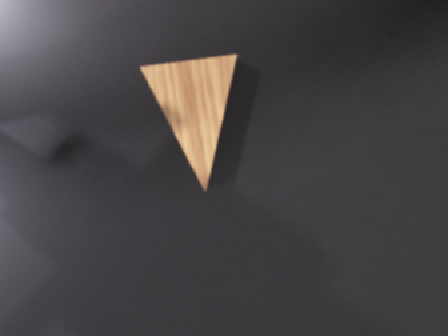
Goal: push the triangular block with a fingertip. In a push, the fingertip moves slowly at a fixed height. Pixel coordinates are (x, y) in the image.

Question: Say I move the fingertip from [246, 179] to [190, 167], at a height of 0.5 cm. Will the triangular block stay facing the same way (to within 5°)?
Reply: No.

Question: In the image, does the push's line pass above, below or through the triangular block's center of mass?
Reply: Below it
